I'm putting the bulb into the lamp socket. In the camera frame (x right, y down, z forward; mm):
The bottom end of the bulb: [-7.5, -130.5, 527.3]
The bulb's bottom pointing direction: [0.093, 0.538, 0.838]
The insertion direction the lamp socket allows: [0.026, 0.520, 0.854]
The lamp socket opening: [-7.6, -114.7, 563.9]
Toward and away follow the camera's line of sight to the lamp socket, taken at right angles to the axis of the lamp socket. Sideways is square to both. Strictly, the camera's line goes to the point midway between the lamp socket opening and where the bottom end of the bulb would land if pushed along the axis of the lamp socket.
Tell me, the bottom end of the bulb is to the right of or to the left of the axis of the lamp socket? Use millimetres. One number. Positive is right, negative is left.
0.8

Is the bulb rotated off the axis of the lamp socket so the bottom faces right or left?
right

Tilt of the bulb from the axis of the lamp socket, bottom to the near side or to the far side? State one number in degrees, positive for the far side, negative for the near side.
-2

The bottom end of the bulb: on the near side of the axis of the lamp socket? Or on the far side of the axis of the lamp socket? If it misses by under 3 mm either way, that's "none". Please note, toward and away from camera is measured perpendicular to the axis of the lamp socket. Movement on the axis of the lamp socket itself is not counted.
near side
